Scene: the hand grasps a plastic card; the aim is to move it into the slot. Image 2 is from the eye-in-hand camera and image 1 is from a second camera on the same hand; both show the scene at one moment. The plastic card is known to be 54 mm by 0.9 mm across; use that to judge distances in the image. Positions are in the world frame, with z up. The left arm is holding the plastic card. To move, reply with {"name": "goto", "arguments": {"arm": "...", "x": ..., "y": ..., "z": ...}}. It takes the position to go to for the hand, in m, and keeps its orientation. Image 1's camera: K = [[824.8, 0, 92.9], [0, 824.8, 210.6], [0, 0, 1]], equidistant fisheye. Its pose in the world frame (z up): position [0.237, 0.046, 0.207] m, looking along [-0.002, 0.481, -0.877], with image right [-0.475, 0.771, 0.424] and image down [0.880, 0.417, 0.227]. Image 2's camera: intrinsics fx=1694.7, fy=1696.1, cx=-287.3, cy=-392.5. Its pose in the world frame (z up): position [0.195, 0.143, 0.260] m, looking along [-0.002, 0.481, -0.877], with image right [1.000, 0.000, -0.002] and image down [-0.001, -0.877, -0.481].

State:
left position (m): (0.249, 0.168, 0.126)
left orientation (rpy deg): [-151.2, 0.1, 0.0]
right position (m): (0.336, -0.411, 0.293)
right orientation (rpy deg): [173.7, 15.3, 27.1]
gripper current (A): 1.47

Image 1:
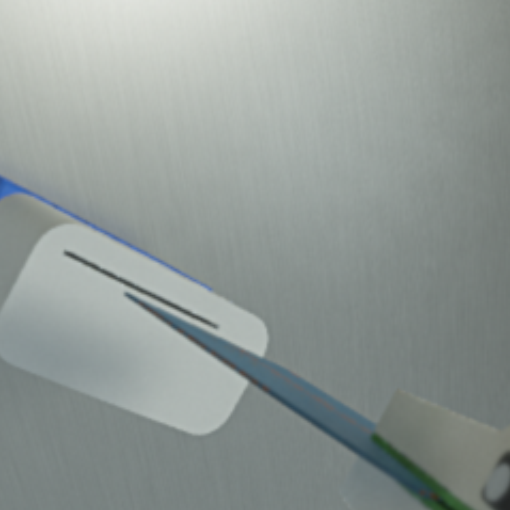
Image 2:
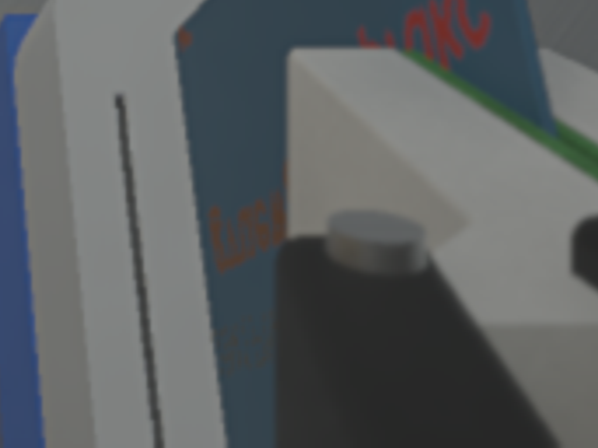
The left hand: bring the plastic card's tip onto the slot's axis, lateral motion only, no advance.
{"name": "goto", "arguments": {"arm": "left", "x": 0.249, "y": 0.168, "z": 0.126}}
